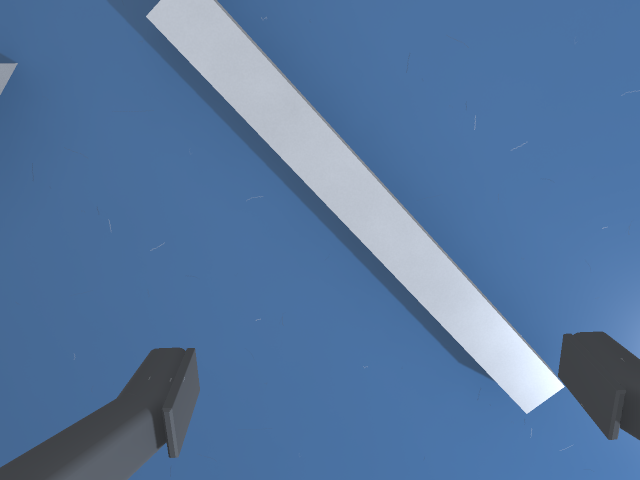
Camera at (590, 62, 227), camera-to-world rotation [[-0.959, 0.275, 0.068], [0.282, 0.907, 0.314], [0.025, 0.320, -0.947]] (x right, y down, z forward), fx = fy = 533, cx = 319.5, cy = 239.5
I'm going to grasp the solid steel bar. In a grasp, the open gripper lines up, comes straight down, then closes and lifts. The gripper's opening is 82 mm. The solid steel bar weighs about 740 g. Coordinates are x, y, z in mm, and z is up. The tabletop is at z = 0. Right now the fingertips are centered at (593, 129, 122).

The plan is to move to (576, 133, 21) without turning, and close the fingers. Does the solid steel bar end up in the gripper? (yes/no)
no
